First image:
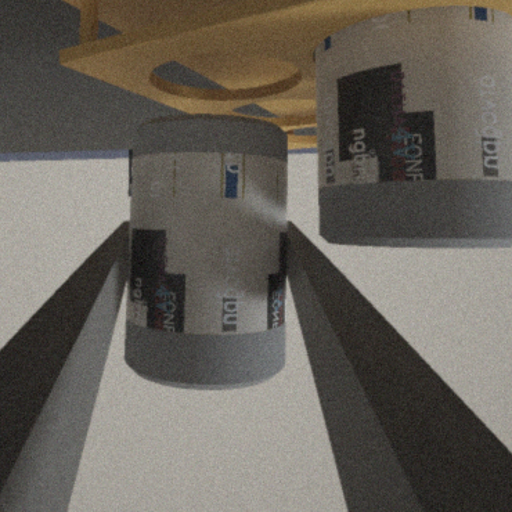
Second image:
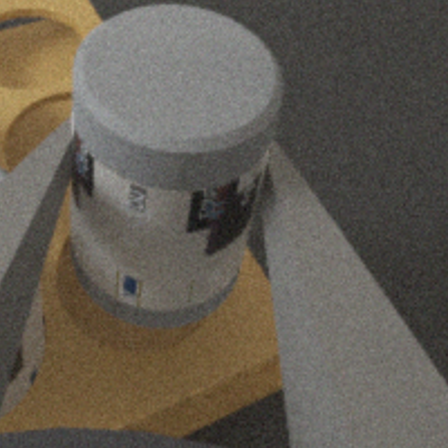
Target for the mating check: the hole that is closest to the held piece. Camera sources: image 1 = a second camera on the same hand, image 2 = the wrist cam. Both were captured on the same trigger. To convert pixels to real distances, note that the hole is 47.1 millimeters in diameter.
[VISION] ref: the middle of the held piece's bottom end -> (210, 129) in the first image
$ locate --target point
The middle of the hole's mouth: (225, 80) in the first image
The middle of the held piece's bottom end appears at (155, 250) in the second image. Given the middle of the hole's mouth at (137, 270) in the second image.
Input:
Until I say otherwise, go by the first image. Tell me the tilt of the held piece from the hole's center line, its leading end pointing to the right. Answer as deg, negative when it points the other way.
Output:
2

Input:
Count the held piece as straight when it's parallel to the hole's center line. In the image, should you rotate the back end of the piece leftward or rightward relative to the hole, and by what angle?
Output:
Rightward, 2°

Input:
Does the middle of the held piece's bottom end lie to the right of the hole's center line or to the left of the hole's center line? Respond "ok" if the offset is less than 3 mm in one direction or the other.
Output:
left

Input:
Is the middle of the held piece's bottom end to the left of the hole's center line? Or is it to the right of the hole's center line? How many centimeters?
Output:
0.44 cm left

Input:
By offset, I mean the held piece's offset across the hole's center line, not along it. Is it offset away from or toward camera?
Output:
Toward
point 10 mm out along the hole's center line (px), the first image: (225, 112)
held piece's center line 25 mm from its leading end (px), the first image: (208, 213)
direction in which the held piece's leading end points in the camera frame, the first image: [0.03, -1.00, 0.09]
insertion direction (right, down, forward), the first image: [0.00, -1.00, 0.09]
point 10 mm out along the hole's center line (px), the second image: (139, 250)
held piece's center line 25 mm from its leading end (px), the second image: (162, 191)
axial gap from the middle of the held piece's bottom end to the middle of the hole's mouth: 1.62 cm
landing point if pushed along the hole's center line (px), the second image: (152, 284)
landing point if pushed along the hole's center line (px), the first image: (210, 77)
